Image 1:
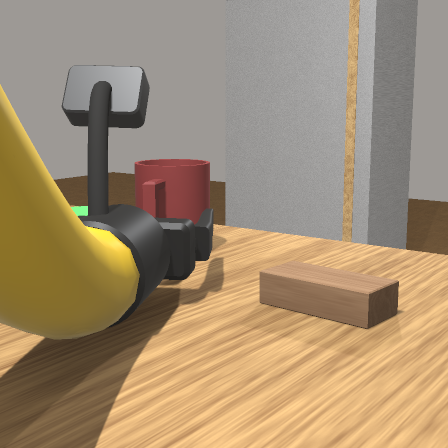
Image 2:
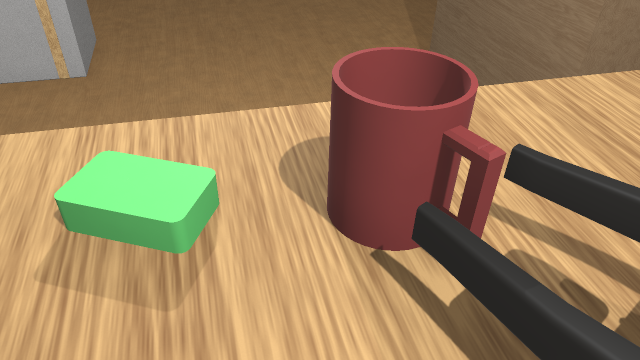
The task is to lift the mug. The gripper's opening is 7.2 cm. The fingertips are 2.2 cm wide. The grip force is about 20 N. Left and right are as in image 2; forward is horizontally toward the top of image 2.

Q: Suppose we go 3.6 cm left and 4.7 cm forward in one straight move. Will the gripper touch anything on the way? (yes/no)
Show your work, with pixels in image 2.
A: Path of the gripper's tip: [469, 188] to [391, 139]
Height above the table: 4.2 cm to 4.2 cm
After 2.5 cm, a finger hits the mug at [387, 204].
Answer: yes
